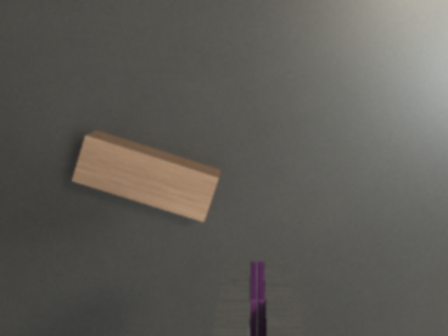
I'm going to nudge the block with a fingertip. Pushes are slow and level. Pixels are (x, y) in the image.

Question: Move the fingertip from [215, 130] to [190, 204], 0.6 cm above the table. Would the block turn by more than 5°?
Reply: Yes.
